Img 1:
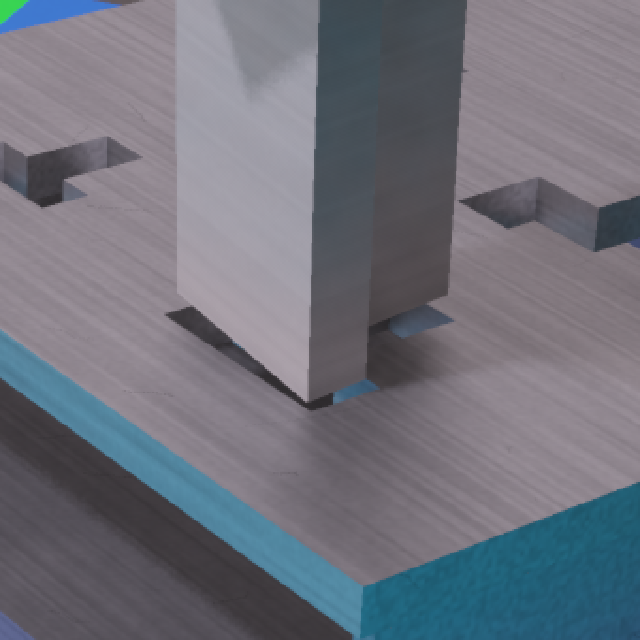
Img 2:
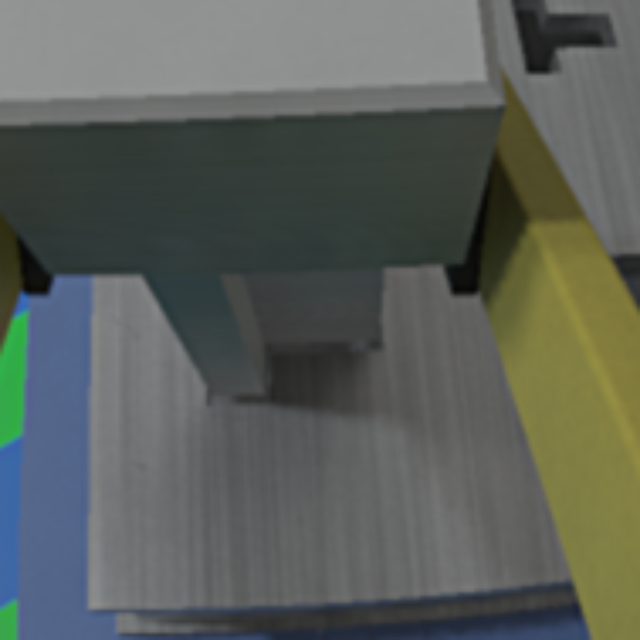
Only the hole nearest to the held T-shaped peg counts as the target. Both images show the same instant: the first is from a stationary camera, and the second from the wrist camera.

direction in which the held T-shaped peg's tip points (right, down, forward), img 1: [-0.02, 0.78, 0.62]
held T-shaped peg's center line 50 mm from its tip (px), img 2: [267, 163]
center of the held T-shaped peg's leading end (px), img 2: [294, 313]
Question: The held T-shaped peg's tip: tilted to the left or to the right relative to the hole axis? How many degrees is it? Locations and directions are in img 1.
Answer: right, 1.1°
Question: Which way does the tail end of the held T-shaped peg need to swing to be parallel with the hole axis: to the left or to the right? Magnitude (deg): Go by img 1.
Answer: right, 1.1°
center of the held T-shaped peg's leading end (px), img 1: [333, 310]
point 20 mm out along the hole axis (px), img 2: [301, 258]
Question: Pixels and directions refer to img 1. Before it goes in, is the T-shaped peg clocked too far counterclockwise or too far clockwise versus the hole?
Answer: clockwise
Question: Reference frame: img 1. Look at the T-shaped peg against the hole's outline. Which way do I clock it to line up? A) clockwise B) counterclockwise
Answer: B
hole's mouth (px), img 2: [293, 319]
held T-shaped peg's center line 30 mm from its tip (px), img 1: [342, 44]
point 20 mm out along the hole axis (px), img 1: [341, 146]
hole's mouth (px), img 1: [331, 331]
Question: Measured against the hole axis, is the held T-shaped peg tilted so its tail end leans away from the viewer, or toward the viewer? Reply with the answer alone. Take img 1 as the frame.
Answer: toward
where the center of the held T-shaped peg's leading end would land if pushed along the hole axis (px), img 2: [294, 319]
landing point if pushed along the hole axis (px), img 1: [331, 330]
